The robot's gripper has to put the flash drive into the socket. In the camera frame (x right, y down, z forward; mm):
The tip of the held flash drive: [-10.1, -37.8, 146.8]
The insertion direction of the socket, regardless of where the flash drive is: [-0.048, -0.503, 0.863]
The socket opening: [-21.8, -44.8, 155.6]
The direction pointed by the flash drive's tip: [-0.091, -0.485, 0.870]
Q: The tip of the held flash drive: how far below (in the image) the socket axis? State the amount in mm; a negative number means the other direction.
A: 1.6
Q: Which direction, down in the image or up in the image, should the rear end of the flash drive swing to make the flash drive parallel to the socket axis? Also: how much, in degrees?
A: 1 deg down
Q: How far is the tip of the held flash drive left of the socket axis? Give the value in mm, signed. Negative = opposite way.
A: -11.2
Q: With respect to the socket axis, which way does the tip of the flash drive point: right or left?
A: Left
